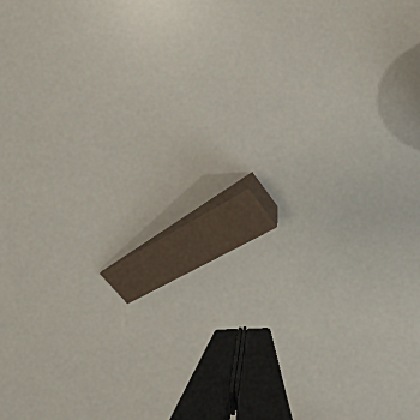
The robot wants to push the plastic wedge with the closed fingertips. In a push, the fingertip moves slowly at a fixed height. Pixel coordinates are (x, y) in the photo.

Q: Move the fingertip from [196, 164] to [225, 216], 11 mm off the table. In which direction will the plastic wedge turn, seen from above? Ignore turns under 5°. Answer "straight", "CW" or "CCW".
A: CW

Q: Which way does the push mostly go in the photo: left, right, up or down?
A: down
